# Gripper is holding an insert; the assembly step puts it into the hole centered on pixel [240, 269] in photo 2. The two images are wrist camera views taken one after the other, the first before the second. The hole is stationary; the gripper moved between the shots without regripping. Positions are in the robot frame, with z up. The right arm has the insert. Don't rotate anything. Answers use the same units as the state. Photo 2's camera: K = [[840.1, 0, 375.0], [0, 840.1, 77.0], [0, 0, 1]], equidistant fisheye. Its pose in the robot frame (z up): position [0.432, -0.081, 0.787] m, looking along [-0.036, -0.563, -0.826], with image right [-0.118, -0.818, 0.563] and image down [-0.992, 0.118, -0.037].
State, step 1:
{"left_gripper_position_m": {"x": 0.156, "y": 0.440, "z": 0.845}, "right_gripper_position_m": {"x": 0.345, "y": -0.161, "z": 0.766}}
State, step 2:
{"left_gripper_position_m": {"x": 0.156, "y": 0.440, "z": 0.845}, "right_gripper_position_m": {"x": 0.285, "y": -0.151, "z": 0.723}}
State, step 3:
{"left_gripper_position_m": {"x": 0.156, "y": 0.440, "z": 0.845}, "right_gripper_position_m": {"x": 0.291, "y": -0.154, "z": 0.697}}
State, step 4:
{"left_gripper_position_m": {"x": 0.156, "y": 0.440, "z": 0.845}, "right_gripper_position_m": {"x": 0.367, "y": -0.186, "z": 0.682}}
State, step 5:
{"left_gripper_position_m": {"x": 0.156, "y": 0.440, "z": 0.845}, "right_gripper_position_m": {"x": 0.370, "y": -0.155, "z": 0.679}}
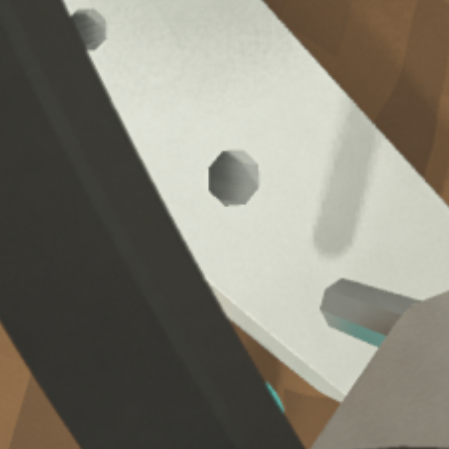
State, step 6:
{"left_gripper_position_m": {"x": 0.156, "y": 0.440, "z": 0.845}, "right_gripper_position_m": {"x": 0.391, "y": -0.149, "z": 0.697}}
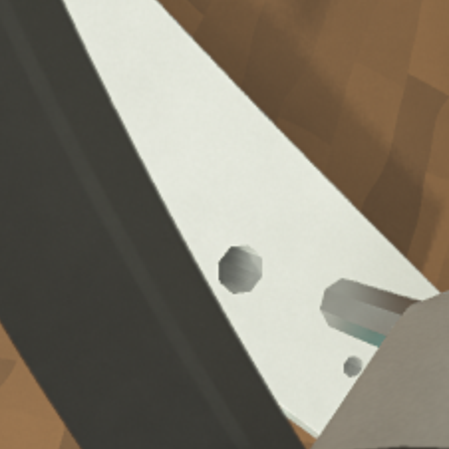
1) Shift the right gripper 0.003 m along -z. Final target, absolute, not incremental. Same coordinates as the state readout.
{"x": 0.391, "y": -0.149, "z": 0.694}

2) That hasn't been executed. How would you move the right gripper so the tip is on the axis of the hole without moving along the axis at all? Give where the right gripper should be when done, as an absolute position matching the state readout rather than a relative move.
{"x": 0.394, "y": -0.143, "z": 0.697}
